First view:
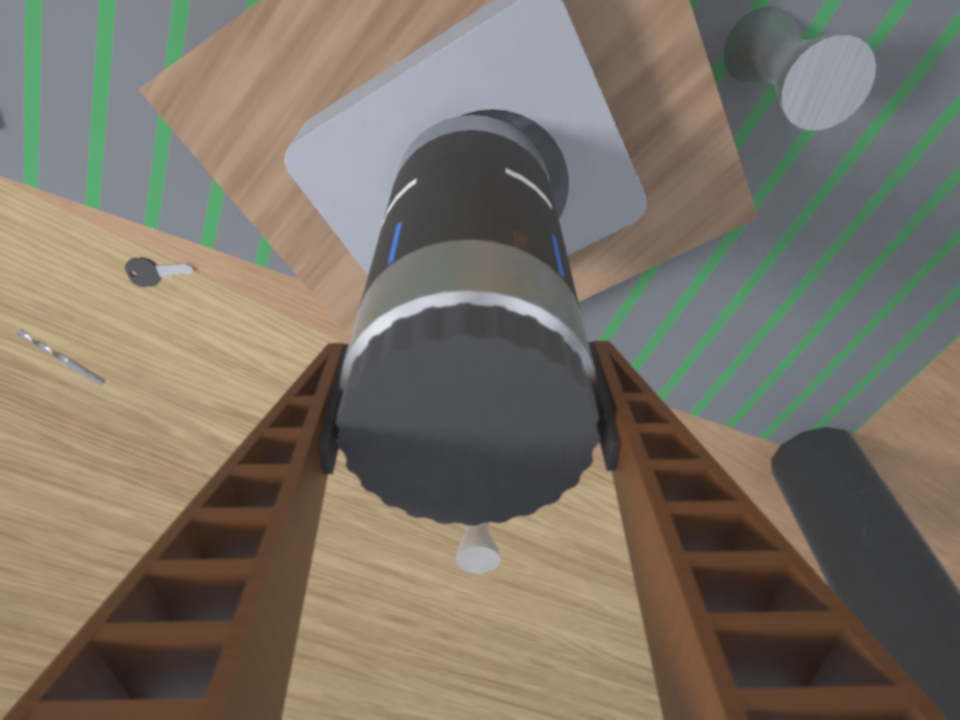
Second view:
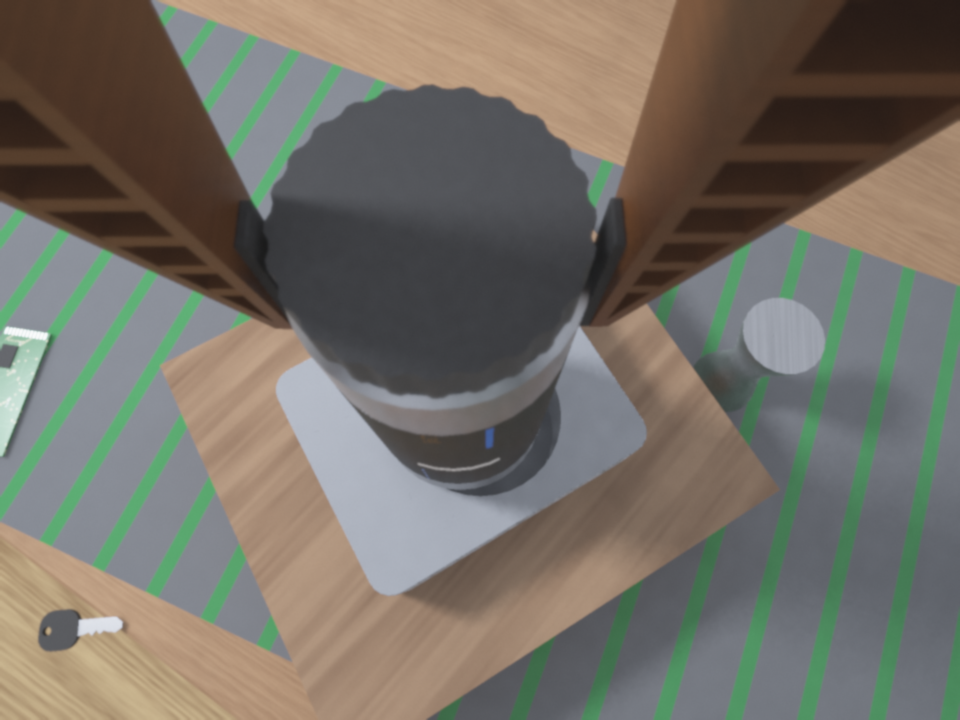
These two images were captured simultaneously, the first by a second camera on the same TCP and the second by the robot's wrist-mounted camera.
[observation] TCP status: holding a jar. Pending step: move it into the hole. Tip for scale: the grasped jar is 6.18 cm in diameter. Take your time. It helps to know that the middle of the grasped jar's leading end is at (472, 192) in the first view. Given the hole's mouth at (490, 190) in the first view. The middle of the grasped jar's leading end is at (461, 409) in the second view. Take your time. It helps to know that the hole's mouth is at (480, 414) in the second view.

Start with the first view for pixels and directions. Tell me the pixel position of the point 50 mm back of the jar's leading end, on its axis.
(471, 250)

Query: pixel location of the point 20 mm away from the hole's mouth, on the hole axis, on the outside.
(492, 210)

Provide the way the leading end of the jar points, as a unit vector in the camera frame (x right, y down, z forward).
[0.00, -0.61, 0.80]

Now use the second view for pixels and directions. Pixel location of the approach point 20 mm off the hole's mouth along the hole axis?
(480, 401)

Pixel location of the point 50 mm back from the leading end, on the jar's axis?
(454, 372)

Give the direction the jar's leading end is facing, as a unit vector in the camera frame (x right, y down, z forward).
[0.01, 0.31, 0.95]

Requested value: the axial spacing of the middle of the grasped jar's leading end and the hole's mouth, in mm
4.4 mm

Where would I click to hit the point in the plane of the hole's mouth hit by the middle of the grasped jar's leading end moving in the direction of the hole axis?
(461, 412)

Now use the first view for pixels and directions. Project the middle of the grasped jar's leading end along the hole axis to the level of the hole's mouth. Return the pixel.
(472, 188)

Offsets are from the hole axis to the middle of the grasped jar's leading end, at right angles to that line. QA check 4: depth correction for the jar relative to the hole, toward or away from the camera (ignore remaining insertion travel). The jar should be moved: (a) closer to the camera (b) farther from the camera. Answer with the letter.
b

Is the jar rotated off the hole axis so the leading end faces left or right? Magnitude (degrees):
Right, 1°
